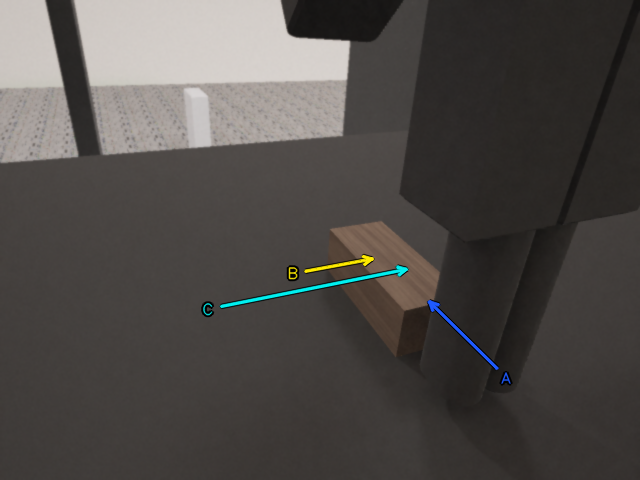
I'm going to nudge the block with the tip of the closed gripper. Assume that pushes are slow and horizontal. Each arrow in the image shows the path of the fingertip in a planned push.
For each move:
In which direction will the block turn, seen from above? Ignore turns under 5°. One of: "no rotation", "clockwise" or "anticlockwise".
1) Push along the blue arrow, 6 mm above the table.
anticlockwise
